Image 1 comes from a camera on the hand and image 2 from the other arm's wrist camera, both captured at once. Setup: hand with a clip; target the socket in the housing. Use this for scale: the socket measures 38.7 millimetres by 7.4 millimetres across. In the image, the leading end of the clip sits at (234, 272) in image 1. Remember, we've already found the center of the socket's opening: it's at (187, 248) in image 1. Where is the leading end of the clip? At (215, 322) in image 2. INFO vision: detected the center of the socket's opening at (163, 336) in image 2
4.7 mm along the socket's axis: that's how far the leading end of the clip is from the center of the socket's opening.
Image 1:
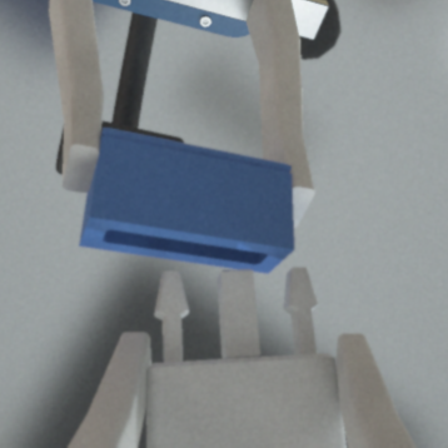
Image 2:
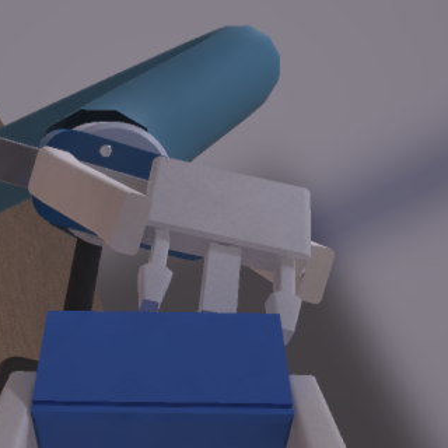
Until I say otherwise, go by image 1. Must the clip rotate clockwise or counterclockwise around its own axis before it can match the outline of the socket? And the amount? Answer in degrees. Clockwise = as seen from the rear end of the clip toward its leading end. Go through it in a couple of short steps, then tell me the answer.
Across its leading end, its midline runs from (162, 274) to (303, 270)
Matched to the socket, that would run from (164, 271) to (299, 273)
So it's rolled about 10° counterclockwise
=> Clockwise, 10°
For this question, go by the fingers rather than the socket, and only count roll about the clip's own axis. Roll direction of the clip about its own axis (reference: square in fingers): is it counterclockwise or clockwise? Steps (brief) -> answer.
Across its leading end, its midline runs from (162, 274) to (303, 270)
Square in the fingers, that would run from (162, 277) to (306, 266)
So it's rolled about 11° clockwise
=> Clockwise
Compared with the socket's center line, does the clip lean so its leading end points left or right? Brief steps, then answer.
Leading end at (234, 272)
30 mm back along its center line: (244, 410)
If it were straight, that would be at (232, 408)
The difference has a component of 13.0 px right
At about 4.73 px/mm, that's 13.0 / 4.73 = 2.7 mm
Its rear end leans asin(2.7 / 30) = 5° that way, so its leading end points left
=> Left
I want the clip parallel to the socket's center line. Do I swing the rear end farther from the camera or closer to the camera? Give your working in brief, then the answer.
If it were straight, the clip would be seen about 69° from end-on
It's seen about 76° from end-on
Its rear end leans 76 - 69 = 7° farther from the camera, so its leading end points closer to the camera
=> Closer
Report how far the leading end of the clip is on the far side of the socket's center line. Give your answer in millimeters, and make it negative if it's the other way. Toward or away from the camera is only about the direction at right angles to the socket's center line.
2.4
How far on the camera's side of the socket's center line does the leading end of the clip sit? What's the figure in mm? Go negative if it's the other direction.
-2.4
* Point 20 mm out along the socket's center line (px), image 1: (182, 333)
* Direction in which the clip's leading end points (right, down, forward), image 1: [-0.08, -0.91, 0.41]
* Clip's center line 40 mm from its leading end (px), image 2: (229, 189)
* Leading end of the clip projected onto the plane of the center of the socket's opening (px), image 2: (216, 340)
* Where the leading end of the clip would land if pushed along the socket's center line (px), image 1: (234, 253)
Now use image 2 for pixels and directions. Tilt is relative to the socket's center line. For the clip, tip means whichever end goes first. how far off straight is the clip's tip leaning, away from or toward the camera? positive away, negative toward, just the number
+5°
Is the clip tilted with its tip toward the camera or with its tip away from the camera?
It's tilted 5° with its tip away from the camera.
